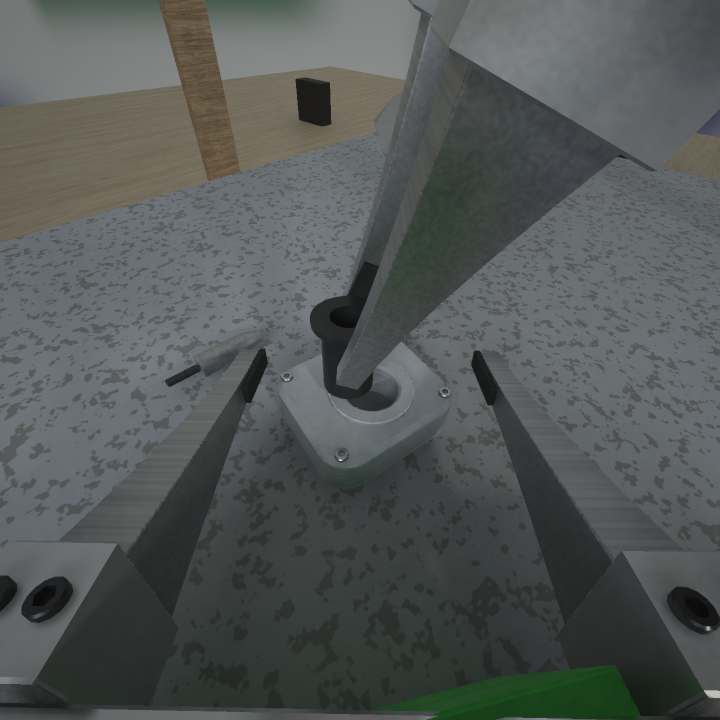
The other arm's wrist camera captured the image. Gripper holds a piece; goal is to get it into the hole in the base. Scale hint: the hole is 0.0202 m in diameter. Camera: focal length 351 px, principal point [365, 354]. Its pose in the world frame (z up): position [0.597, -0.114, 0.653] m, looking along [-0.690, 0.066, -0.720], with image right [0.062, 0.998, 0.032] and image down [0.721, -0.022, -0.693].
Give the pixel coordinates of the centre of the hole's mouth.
[371, 386]
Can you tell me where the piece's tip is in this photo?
[348, 380]
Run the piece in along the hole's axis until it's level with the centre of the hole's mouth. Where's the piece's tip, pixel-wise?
[348, 385]
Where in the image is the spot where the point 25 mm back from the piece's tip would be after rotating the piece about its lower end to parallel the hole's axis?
[348, 329]
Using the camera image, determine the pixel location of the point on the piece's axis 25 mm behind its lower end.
[348, 324]
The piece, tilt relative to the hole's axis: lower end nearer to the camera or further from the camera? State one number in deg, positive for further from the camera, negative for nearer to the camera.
-5
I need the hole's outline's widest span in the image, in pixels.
55 px
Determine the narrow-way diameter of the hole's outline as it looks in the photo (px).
43 px
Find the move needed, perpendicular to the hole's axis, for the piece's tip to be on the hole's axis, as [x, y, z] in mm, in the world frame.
[0.9, 8.4, 0.0]
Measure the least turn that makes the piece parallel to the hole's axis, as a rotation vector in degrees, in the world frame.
[0, 5, 0]
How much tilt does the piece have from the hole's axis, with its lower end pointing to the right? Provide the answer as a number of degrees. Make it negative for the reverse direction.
0
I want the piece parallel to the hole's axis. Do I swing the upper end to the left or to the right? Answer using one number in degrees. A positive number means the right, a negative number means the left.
0
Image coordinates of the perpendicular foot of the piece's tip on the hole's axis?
[371, 382]
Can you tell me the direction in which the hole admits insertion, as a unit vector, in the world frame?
[0.00, 0.00, -1.00]
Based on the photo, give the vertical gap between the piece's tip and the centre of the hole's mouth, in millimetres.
3 mm
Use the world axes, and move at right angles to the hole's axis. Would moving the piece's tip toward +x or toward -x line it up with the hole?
+x
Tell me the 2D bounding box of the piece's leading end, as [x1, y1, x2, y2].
[324, 364, 372, 399]
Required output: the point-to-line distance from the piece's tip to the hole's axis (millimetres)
8 mm
